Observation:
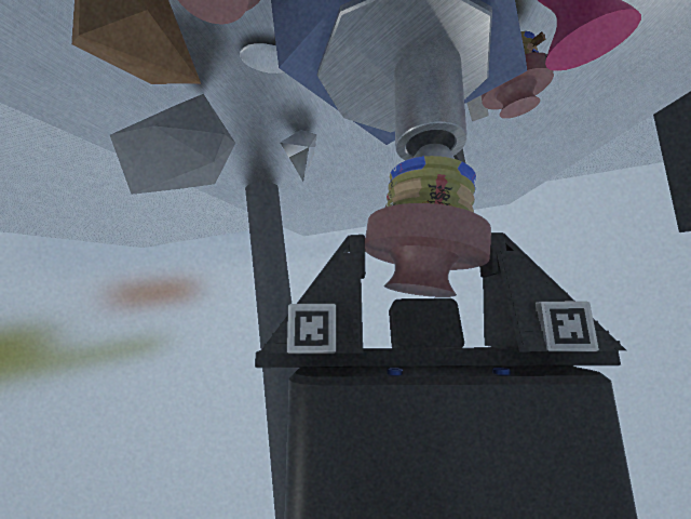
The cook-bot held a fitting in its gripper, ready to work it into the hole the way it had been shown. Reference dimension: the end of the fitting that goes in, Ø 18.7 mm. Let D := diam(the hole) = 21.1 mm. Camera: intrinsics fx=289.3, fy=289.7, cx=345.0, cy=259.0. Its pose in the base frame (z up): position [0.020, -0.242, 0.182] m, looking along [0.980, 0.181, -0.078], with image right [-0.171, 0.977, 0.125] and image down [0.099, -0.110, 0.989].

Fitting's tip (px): (433, 153)
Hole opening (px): (430, 145)
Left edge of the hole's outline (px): (406, 149)
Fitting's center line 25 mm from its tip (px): (428, 204)
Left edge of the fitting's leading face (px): (417, 153)
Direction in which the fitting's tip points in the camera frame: [0.16, -0.96, 0.21]
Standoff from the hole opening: 2.5 mm
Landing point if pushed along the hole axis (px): (433, 148)
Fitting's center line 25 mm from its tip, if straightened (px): (436, 205)
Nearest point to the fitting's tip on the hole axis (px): (430, 151)

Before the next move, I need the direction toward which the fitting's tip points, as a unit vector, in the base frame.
[0.09, 0.30, -0.95]

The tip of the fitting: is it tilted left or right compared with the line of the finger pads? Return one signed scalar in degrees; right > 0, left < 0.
10

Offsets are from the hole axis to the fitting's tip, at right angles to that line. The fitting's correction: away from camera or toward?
Toward the camera.

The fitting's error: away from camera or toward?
Away from the camera.

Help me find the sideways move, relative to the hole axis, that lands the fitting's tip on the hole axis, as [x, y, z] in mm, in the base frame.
[-1.3, -2.2, -0.5]

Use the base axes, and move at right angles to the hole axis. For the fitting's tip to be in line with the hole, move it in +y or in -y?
-y

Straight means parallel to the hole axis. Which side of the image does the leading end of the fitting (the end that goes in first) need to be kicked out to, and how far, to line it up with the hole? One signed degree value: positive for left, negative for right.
8°

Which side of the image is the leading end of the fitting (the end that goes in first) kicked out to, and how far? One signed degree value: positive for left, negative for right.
-8°

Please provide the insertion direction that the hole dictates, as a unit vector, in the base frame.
[0.12, 0.17, -0.98]
